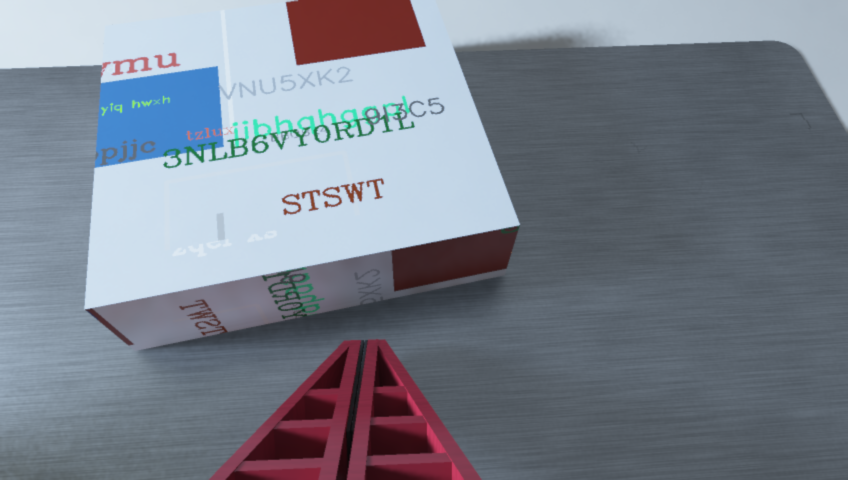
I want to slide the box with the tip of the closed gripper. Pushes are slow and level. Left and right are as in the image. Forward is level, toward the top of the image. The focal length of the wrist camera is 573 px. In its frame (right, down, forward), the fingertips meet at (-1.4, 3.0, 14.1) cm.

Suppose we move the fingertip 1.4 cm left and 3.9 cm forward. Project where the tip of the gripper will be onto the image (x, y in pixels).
(323, 229)

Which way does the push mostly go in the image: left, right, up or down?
up

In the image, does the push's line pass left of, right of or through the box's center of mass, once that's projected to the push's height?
Through it

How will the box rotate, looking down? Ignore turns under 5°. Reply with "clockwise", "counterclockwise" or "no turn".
no turn

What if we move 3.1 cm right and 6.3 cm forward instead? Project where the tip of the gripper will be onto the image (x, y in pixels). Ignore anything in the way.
(479, 162)

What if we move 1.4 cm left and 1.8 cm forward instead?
(314, 295)

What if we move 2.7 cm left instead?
(254, 362)

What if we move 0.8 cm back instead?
(363, 397)
